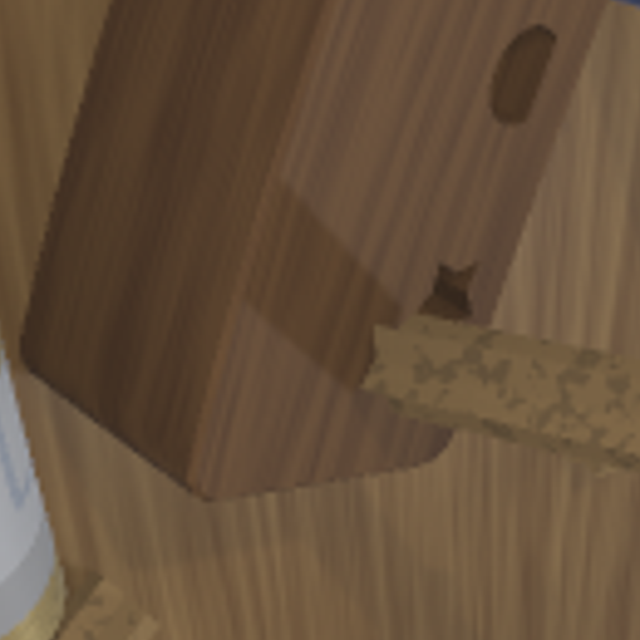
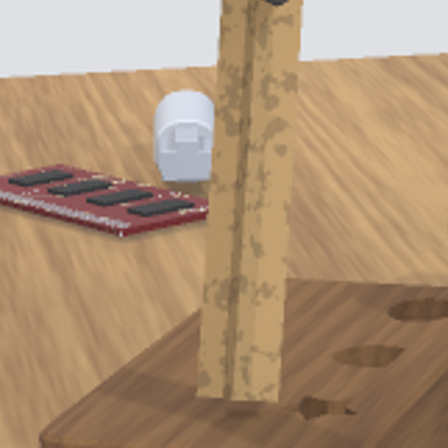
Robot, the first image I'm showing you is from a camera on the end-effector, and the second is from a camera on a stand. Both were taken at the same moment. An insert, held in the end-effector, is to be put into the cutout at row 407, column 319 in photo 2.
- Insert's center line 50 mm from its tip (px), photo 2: [262, 23]
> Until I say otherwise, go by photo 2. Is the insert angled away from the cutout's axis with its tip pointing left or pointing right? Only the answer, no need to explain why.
Left
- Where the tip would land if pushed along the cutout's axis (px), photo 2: [239, 414]
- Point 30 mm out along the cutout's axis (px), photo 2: [313, 188]
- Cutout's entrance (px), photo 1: [446, 301]
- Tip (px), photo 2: [239, 398]
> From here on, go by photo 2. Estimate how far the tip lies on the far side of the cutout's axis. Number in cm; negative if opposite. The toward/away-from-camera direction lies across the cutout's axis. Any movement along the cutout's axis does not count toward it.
-0.26
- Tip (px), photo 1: [393, 361]
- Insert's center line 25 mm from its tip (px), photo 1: [590, 405]
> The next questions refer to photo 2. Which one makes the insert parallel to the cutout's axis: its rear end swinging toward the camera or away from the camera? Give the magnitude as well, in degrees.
Toward, 13°
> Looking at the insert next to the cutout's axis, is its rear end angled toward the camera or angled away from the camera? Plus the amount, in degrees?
Away, 13°
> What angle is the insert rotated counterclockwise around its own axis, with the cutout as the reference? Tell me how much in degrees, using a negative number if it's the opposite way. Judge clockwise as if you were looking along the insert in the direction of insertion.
9
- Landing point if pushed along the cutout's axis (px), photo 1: [378, 352]
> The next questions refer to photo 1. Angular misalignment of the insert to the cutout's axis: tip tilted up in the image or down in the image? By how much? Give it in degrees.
Down, 14°
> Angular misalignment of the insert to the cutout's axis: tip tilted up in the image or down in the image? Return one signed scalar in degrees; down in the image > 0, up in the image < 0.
14
